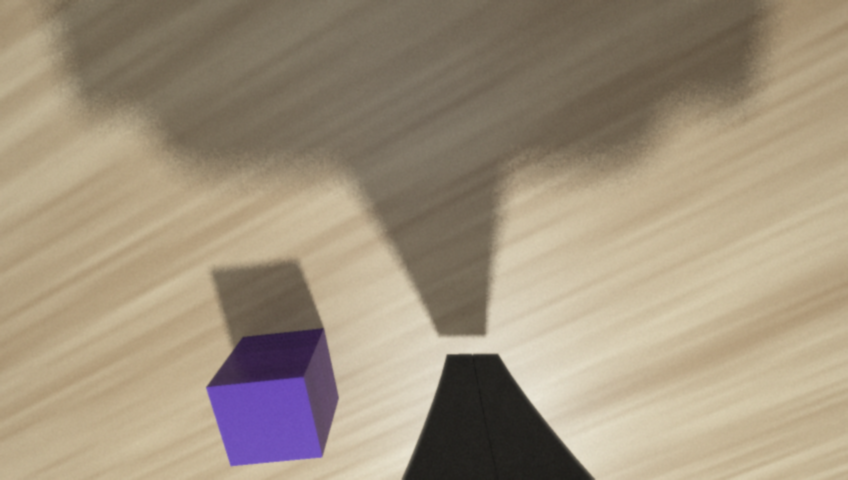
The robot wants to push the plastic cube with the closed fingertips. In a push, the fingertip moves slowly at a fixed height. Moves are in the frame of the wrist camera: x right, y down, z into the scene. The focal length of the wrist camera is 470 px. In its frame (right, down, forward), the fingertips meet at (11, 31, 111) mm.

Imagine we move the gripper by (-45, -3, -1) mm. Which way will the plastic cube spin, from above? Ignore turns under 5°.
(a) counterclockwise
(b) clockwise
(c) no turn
a
